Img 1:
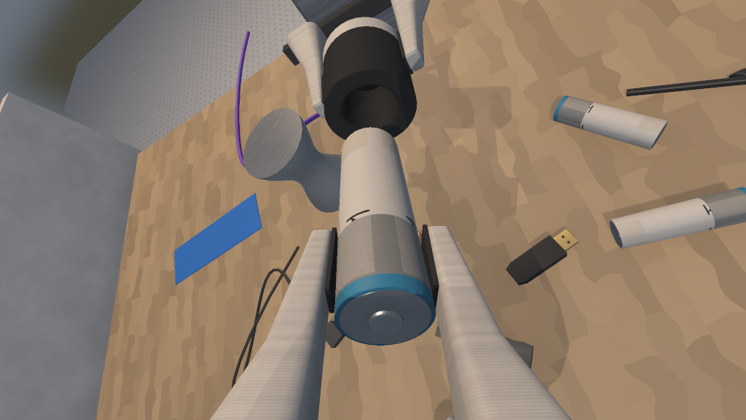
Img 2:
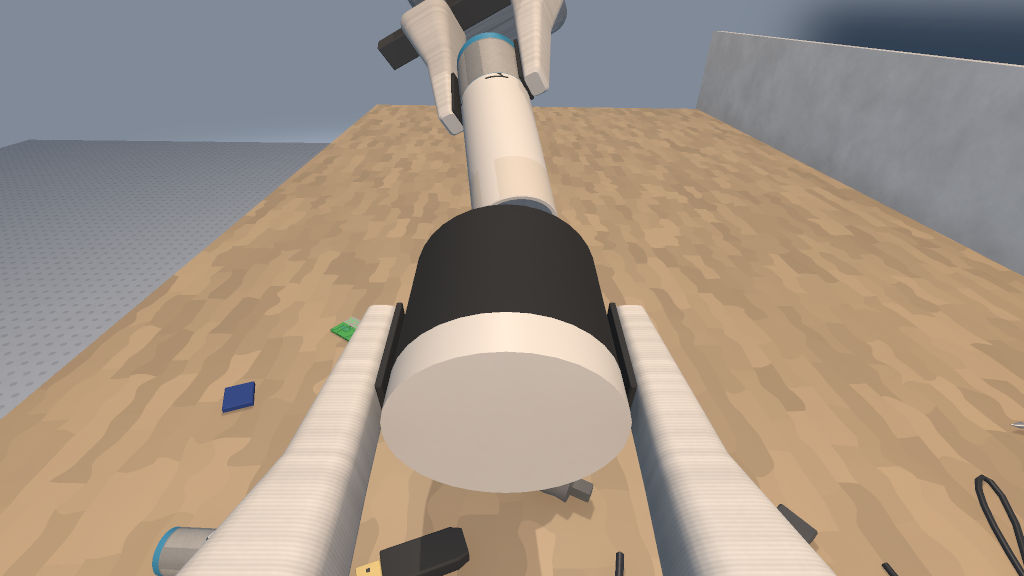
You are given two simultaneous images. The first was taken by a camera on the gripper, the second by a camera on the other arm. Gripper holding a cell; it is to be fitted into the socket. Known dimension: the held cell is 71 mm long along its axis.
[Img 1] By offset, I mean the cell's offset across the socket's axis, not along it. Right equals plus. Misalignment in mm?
-2.3 mm
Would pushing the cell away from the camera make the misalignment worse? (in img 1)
Yes
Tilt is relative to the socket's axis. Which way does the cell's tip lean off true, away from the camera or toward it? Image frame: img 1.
Away
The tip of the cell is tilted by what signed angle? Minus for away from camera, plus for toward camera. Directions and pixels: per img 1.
-18.3°
